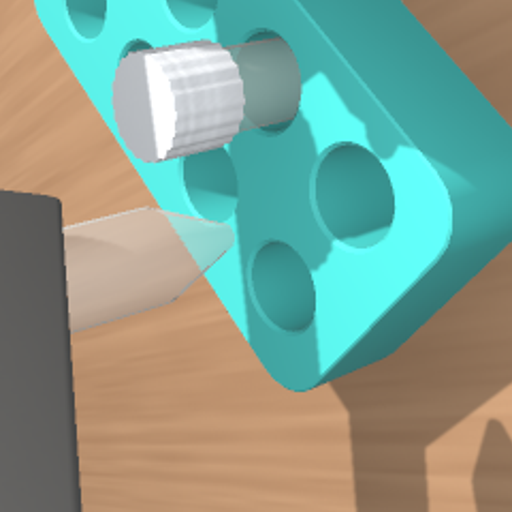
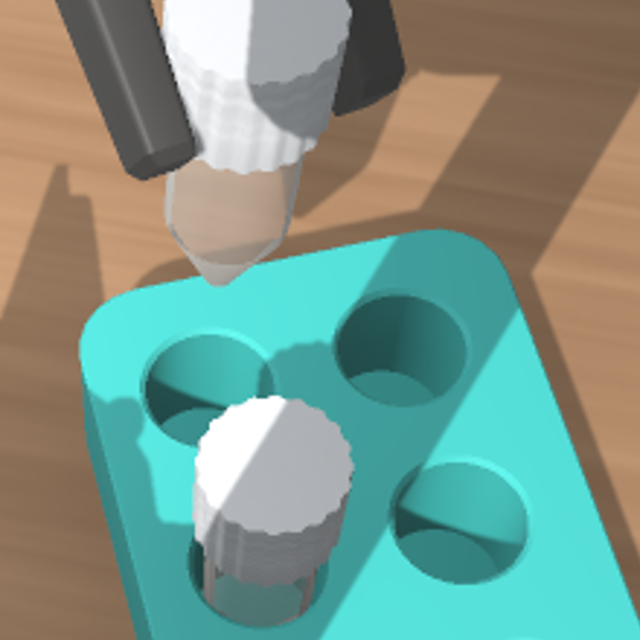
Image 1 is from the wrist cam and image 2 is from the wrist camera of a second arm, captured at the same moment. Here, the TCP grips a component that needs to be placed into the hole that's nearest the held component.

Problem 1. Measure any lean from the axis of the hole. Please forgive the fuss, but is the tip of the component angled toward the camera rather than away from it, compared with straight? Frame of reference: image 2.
No
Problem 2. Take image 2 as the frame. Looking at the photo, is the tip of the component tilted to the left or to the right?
To the left.
